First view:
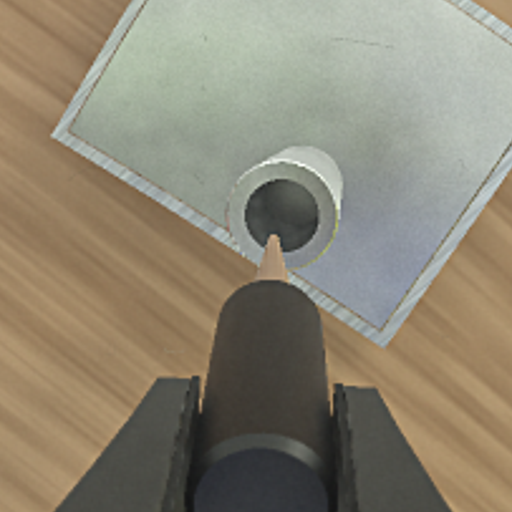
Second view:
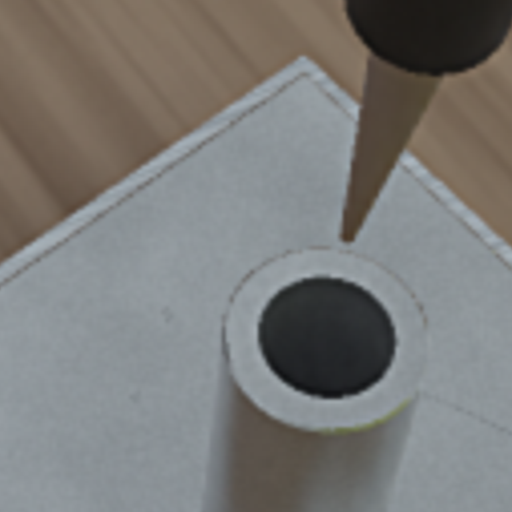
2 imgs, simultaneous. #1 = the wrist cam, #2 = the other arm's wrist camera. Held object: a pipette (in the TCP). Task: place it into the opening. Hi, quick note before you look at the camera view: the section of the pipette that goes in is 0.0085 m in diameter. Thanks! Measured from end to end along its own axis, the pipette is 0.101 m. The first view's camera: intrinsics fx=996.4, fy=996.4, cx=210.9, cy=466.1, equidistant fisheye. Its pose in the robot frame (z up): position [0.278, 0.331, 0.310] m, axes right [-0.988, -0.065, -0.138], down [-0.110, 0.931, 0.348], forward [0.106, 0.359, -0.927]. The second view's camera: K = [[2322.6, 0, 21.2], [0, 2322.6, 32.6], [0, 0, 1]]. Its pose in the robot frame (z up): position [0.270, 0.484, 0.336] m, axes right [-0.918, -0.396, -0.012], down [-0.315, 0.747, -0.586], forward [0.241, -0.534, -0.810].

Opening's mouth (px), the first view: (281, 216)
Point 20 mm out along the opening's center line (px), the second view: (344, 247)
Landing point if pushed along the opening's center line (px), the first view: (282, 223)
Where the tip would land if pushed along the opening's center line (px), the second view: (325, 349)
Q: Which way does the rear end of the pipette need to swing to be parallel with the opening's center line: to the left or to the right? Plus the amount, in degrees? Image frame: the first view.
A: Left, 4°
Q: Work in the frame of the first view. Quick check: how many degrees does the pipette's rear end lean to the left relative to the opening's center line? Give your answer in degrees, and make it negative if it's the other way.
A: -4
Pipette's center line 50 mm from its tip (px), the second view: (426, 7)
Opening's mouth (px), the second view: (326, 336)
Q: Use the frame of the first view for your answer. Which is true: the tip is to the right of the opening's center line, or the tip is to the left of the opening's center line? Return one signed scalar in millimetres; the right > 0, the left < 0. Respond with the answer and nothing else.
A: 0
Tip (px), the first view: (273, 238)
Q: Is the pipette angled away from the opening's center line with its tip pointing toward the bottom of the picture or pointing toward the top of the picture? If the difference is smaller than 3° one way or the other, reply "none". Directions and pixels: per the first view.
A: Up
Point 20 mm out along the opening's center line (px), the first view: (274, 226)
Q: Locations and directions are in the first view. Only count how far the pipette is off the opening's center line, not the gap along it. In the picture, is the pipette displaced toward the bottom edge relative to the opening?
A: Yes
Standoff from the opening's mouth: 25 mm
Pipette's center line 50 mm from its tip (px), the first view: (269, 326)
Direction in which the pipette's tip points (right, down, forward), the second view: [-0.01, 0.47, 0.88]
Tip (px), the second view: (347, 236)
